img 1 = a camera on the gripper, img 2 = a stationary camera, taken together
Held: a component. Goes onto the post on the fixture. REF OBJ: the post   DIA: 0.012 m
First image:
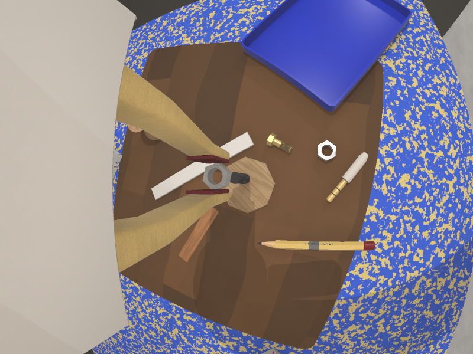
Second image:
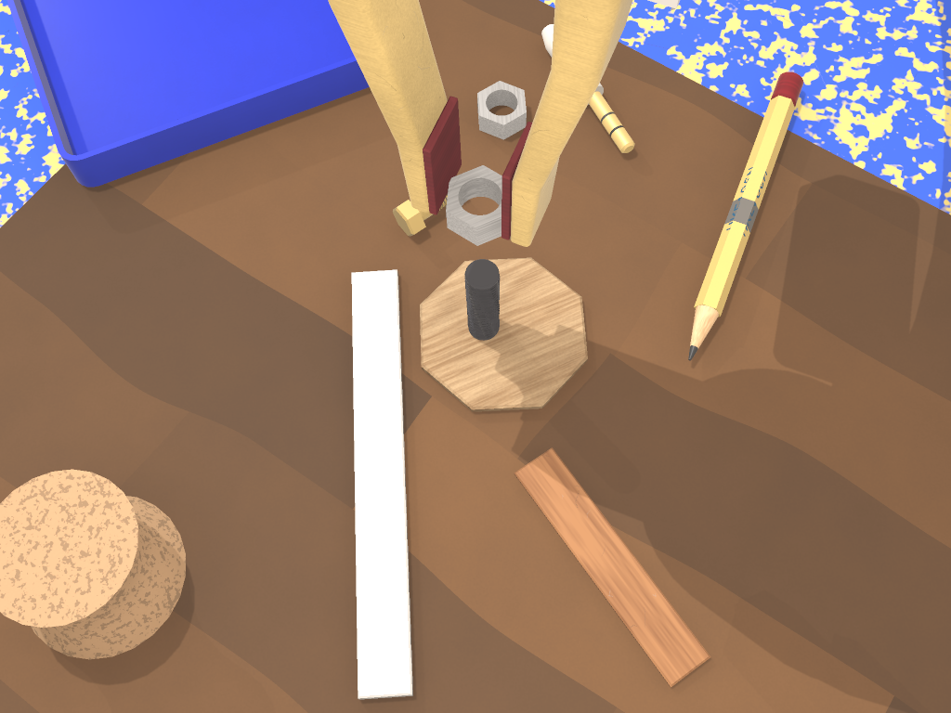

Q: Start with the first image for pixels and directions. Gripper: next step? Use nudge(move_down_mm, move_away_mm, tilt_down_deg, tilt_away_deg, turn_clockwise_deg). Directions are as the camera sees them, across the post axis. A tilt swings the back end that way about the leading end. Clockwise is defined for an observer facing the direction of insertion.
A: nudge(0.0, 0.0, 0, 0, 0)
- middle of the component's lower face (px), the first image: (219,176)
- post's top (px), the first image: (234,177)
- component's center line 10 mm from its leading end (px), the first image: (214,176)
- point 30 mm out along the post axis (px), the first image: (223,176)
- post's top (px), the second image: (482,273)
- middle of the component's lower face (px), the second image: (480,214)
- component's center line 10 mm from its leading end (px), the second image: (480,196)
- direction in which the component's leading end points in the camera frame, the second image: [0.01, 0.41, 0.91]
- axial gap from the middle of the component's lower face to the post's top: 38 mm
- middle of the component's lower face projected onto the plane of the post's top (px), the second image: (482,273)
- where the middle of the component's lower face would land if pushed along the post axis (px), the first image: (234,177)
